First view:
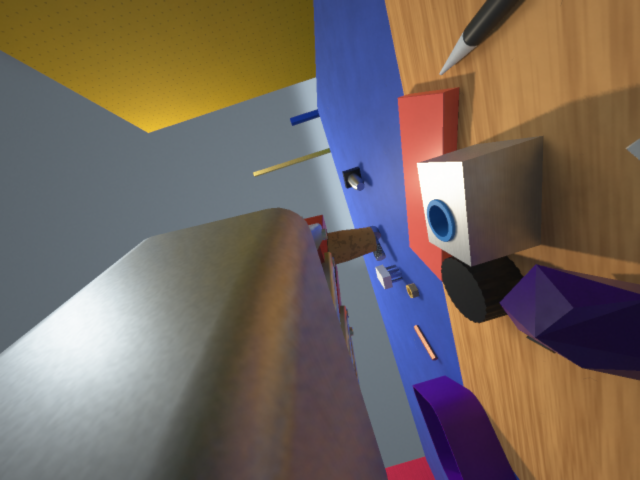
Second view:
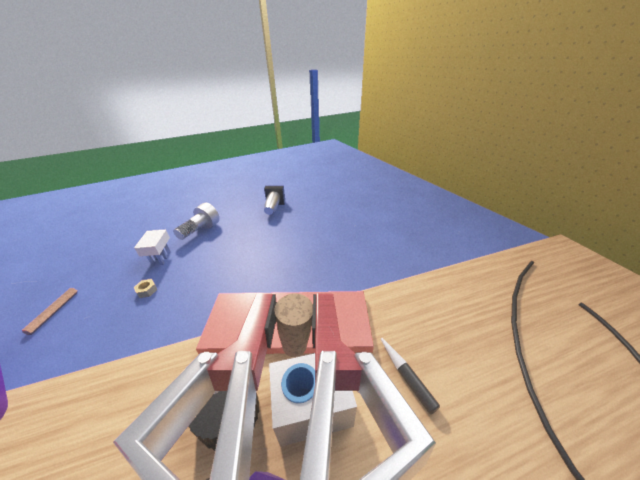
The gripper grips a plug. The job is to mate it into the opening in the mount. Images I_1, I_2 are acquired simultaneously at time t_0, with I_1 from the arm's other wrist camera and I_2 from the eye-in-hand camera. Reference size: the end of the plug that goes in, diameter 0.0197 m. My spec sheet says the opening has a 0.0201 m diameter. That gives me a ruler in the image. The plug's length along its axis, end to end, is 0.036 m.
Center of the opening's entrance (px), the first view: (438, 221)
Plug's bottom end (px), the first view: (372, 238)
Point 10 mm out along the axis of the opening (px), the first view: (422, 226)
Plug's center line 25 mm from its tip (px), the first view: (333, 248)
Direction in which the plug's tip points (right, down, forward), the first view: [0.97, -0.23, 0.02]
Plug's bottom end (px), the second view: (294, 345)
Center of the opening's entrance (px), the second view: (300, 381)
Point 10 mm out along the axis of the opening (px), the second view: (298, 374)
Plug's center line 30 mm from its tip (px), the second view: (294, 315)
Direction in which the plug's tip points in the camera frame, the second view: [-0.06, 0.80, 0.60]
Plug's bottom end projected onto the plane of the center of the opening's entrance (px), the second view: (299, 375)
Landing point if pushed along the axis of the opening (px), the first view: (434, 219)

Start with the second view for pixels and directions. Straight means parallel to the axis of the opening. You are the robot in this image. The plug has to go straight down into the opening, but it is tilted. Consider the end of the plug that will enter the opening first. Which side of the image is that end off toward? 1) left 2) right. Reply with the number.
1

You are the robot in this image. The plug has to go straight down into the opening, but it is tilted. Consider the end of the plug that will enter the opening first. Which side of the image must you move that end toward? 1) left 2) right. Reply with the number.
2

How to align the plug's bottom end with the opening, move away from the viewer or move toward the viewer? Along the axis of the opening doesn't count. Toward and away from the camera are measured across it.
Toward

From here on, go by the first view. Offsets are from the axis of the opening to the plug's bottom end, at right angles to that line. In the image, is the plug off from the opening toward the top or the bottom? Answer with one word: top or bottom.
top
